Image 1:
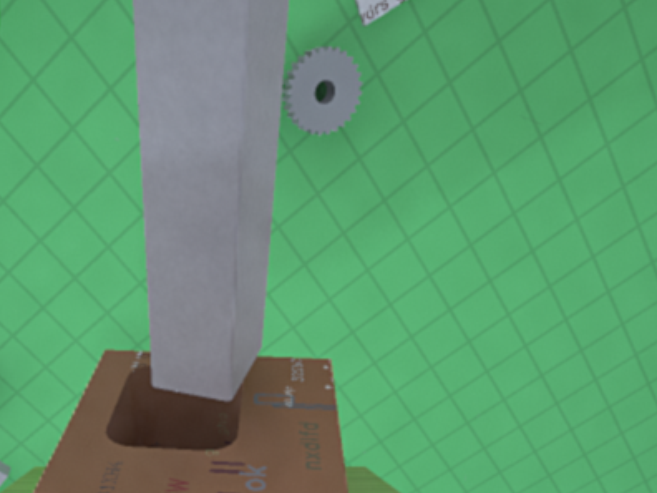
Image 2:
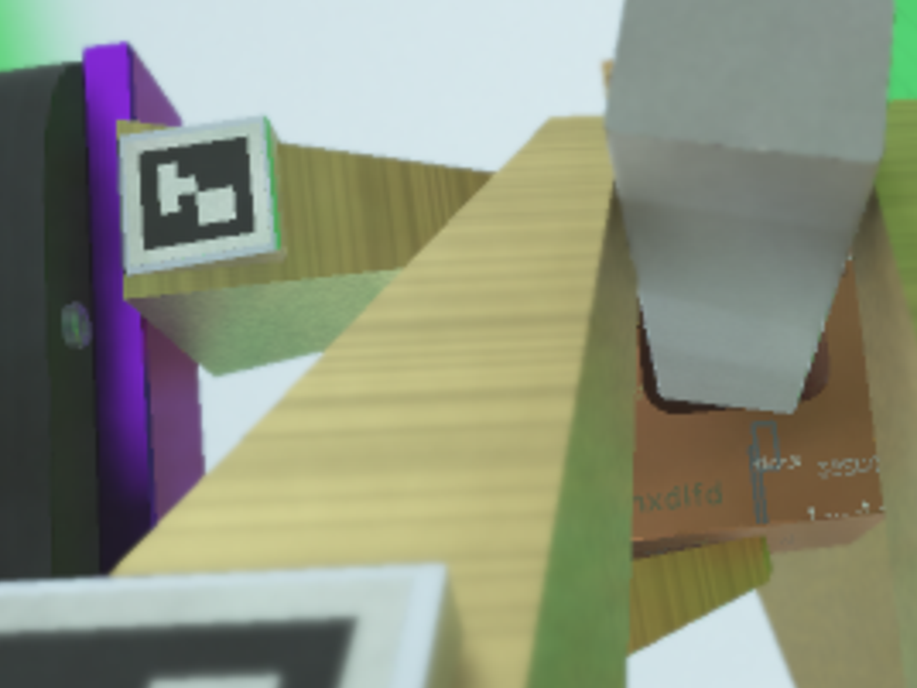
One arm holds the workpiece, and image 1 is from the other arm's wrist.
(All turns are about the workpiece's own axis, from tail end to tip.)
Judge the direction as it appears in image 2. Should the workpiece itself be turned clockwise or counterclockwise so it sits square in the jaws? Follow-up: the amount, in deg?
counterclockwise, 9 deg
